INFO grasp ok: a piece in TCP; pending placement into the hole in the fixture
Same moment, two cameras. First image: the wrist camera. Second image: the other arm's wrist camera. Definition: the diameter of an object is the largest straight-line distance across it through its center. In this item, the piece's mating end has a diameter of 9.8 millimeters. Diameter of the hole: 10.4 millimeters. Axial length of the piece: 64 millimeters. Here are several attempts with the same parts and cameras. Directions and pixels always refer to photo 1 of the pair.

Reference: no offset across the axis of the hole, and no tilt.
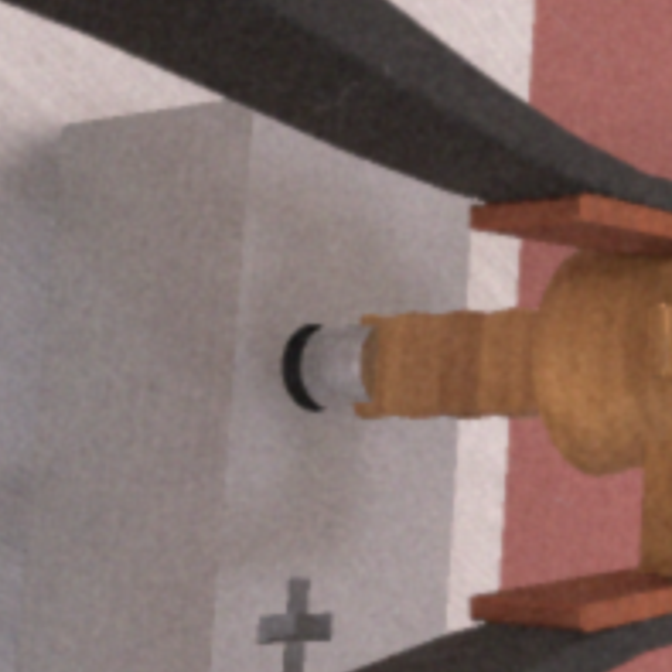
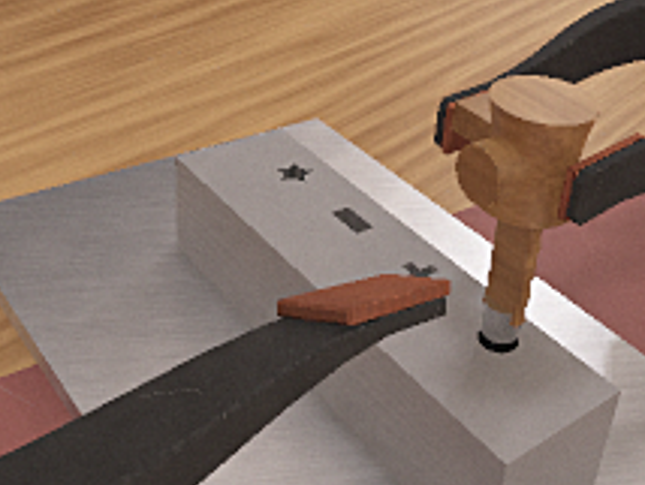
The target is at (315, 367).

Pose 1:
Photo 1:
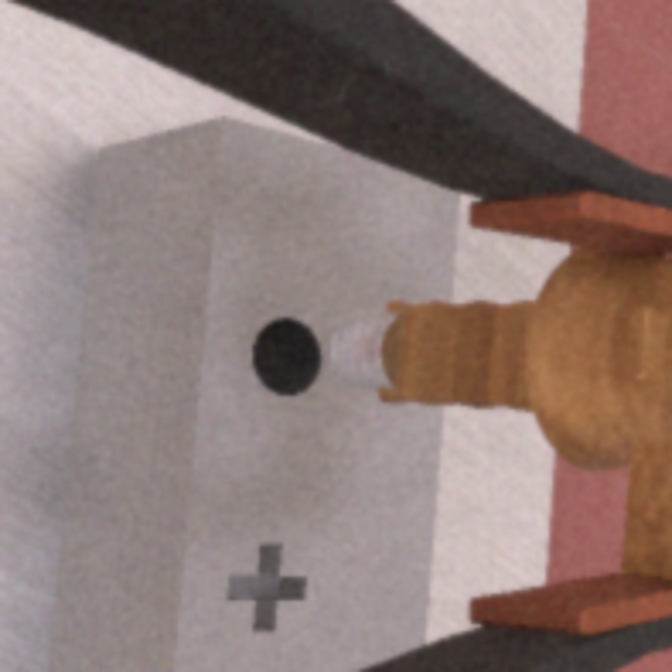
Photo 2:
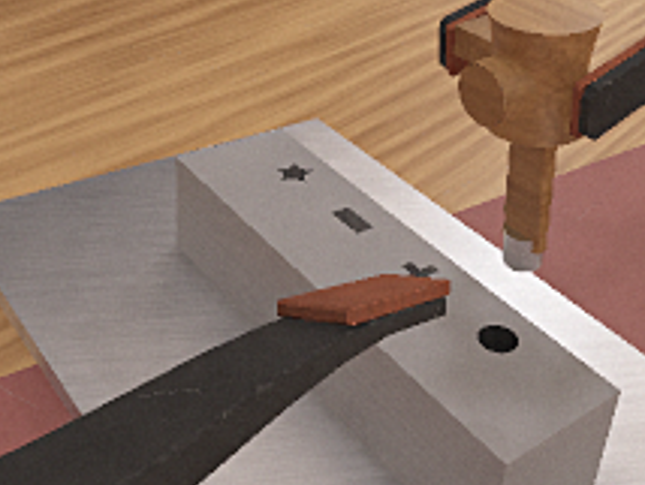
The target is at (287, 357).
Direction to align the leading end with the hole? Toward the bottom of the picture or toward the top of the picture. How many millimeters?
0 mm
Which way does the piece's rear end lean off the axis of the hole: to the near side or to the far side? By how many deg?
Far side, 5°
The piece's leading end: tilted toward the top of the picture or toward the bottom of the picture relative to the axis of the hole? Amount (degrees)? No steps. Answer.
Up, 3°
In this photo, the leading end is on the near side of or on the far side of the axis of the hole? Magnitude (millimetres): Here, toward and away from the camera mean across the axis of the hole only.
Near side, 4 mm

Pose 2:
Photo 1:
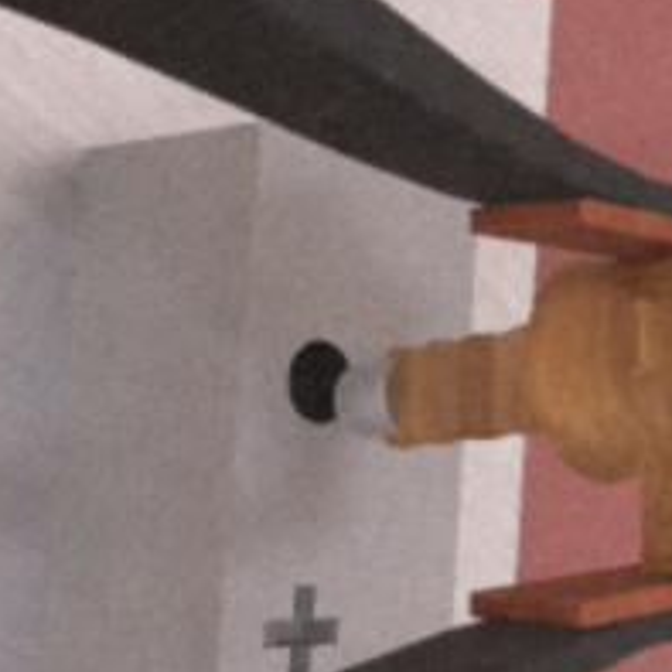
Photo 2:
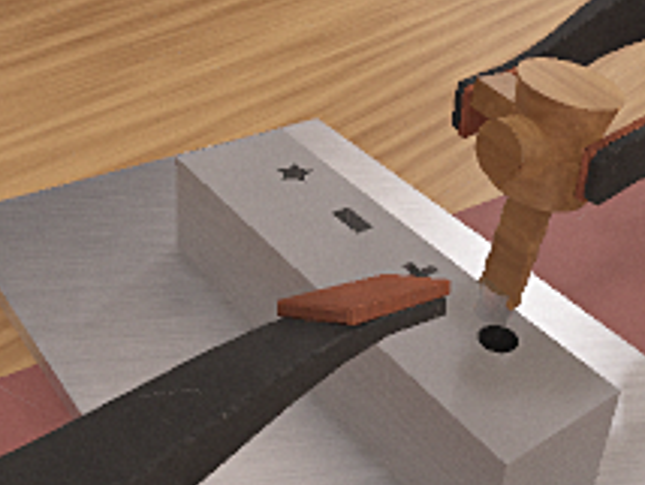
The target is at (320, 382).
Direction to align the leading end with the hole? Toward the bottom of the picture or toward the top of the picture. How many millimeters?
Up, 3 mm
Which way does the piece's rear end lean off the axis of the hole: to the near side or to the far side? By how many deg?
Near side, 5°
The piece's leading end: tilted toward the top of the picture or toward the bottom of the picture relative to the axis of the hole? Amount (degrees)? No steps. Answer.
Down, 5°
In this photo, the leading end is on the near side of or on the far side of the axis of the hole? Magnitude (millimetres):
Far side, 1 mm

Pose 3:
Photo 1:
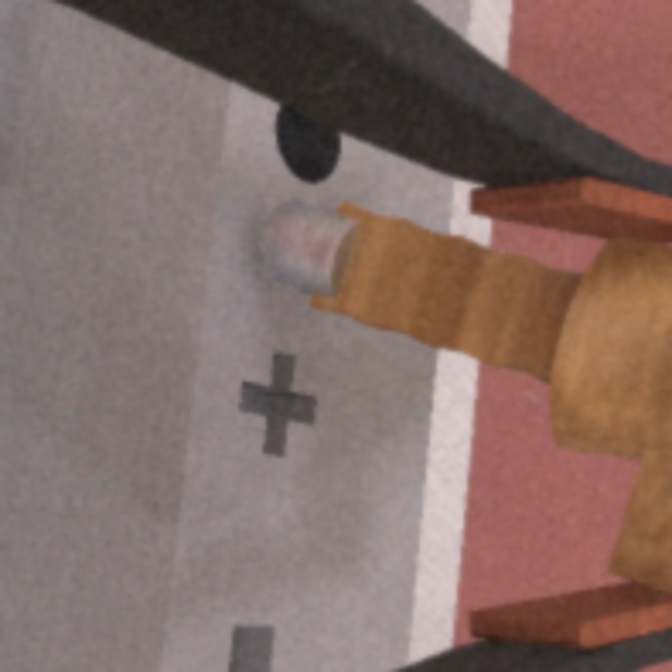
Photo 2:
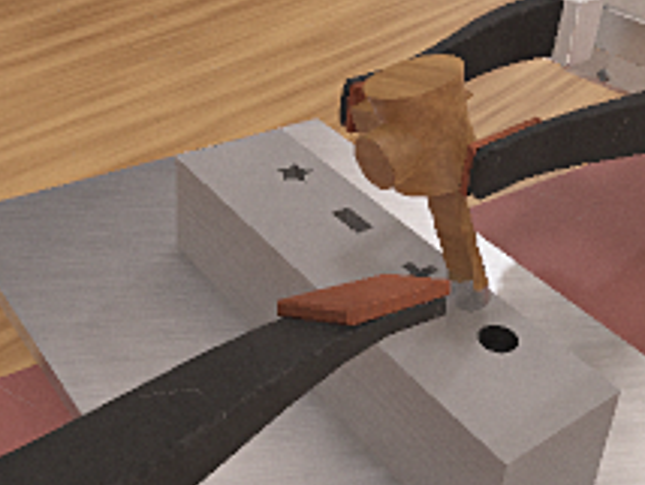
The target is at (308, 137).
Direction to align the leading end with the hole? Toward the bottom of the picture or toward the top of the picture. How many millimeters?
Up, 11 mm
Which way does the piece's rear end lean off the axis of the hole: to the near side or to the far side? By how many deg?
Far side, 8°
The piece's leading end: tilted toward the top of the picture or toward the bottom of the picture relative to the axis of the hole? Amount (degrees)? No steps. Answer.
Up, 19°
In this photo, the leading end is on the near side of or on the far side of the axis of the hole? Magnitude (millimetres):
Near side, 8 mm
